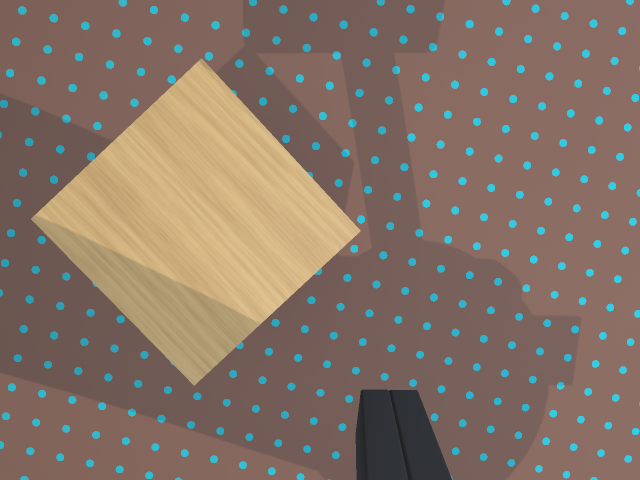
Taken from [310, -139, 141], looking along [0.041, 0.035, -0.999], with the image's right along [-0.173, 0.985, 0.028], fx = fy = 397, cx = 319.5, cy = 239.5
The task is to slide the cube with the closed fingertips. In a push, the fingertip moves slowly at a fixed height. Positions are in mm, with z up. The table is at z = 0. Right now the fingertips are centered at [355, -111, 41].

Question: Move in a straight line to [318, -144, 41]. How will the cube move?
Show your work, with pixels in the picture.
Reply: The push goes from [384, 408] to [282, 247].
In the picture, it goes mostly up.
The center of mass is at [222, 224]. Projected to the push's height, it's at [210, 224].
The push's line passes right of the center of mass.
Pushing up, right of the center of mass, turns it counterclockwise.
Answer: It slides, and turns counterclockwise by about 15° (seen from above).
